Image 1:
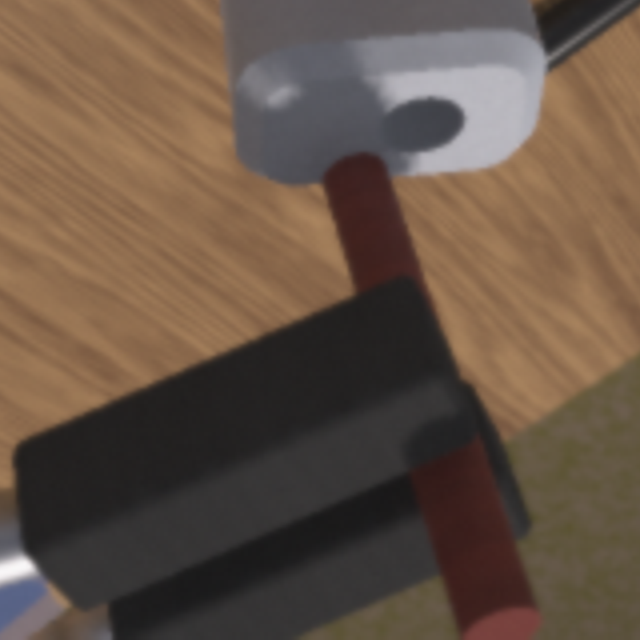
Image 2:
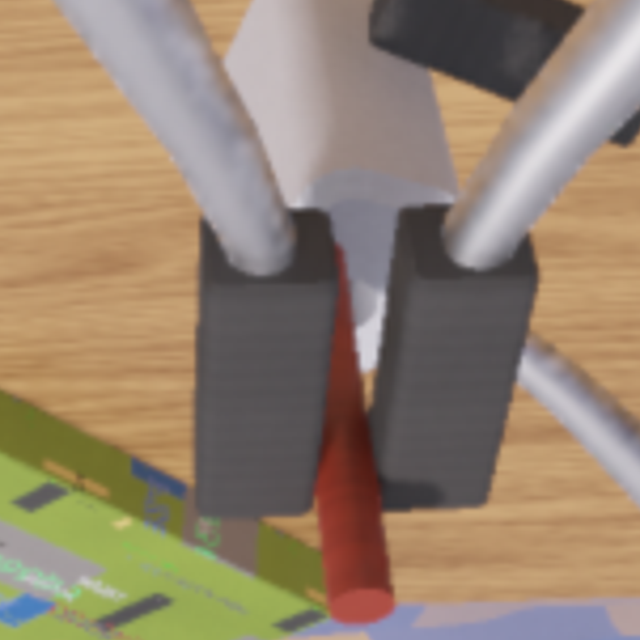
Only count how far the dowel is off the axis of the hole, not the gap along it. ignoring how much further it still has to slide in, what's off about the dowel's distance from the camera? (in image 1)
it's too far

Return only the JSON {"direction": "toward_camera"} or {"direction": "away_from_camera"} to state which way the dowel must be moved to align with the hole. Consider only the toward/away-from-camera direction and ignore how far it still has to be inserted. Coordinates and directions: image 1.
{"direction": "toward_camera"}

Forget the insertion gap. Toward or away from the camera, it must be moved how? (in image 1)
Toward the camera

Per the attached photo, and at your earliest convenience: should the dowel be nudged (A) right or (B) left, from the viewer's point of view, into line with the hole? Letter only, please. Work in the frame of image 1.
A

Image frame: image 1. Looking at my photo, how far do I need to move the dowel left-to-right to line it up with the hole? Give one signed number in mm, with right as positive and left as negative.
+5 mm

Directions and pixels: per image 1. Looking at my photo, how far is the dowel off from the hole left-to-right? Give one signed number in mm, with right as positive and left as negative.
-5 mm

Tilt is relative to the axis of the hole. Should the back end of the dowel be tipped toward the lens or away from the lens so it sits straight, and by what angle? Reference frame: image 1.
Away from the lens, 2°

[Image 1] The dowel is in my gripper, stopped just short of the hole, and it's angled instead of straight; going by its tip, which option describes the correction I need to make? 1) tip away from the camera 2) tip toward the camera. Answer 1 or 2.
2

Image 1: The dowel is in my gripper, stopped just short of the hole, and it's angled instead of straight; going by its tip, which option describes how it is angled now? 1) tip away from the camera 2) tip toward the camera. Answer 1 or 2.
1

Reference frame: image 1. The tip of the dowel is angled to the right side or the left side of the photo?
It is angled to the left side.

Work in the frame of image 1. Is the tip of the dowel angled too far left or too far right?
Too far left
